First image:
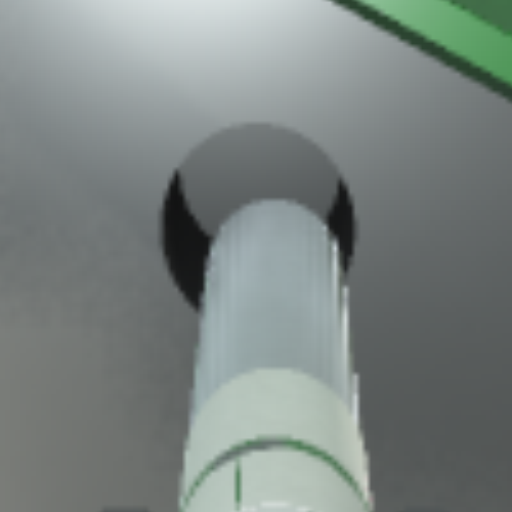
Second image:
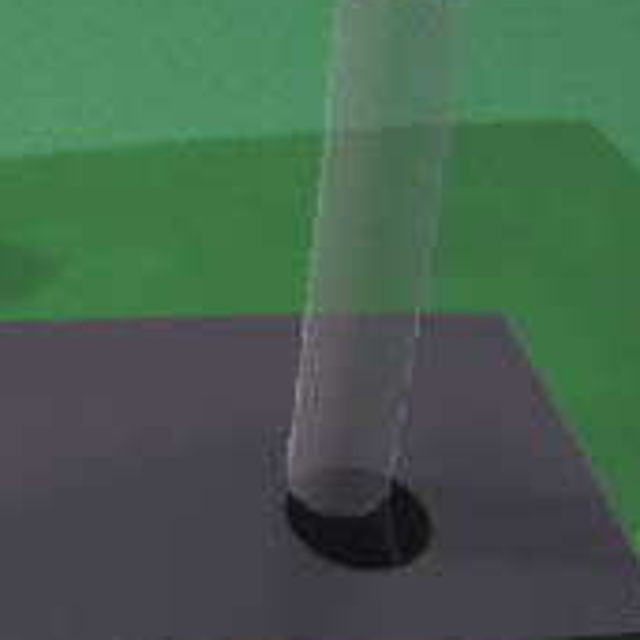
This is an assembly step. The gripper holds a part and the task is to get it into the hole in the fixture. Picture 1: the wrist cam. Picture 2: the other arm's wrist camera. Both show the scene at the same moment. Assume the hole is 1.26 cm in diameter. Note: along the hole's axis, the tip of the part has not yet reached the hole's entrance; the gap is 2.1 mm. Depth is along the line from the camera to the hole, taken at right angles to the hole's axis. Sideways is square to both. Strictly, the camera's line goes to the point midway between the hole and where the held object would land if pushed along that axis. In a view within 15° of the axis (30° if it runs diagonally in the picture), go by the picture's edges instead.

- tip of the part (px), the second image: [336, 487]

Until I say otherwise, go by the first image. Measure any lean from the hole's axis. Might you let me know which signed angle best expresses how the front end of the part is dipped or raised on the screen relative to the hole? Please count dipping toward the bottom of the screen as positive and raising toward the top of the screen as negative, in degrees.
-4.4°

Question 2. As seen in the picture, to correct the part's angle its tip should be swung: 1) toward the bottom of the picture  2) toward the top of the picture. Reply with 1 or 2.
1
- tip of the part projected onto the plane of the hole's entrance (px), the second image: [332, 506]
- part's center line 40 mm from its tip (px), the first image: [275, 444]
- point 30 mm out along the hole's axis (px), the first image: [255, 293]
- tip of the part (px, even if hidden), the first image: [274, 268]
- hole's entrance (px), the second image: [358, 517]

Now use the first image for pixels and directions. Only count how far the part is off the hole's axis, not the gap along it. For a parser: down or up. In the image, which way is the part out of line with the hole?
down
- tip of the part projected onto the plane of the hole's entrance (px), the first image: [274, 264]
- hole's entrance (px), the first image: [257, 227]
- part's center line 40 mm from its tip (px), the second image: [397, 22]

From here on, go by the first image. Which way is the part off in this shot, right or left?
It's off to the right.

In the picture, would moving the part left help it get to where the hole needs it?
Yes
